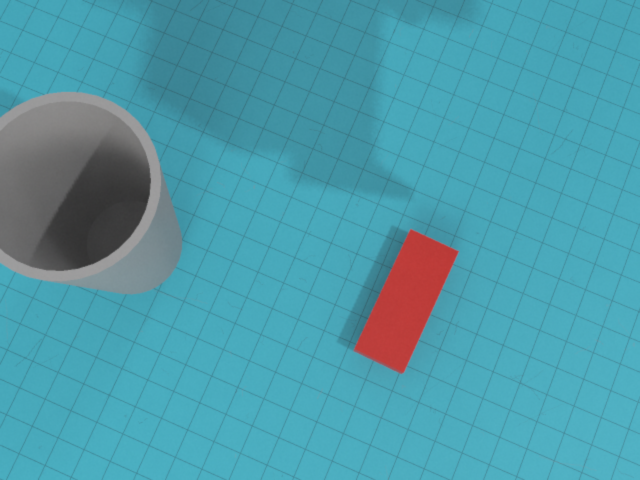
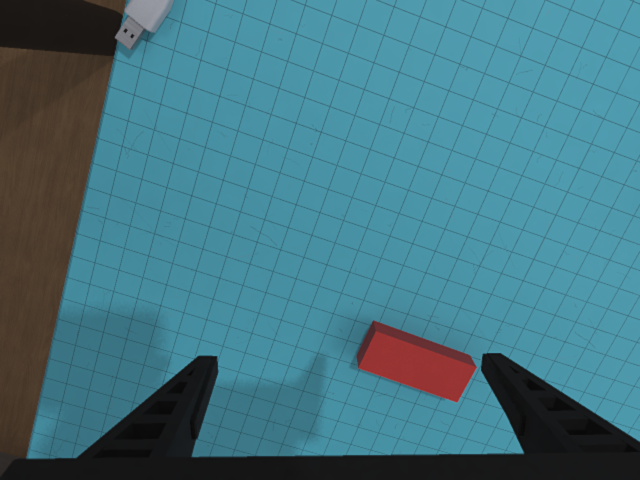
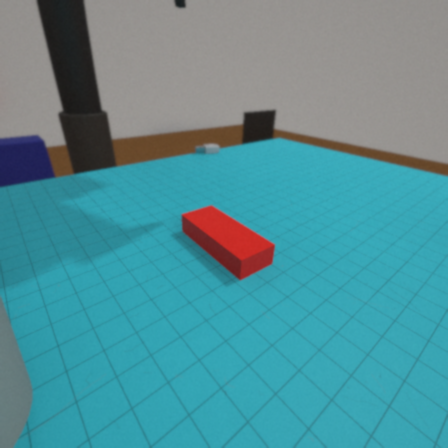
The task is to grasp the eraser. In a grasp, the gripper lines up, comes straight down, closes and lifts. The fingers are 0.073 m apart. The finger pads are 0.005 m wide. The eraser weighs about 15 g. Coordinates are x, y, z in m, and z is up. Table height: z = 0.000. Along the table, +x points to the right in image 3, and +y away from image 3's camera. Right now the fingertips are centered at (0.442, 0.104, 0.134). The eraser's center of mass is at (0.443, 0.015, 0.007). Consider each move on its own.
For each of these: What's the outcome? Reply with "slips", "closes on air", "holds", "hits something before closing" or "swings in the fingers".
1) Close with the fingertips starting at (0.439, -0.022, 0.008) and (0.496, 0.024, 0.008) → holds
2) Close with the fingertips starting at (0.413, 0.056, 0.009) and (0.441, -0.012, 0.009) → slips
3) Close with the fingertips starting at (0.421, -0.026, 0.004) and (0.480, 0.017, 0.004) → holds
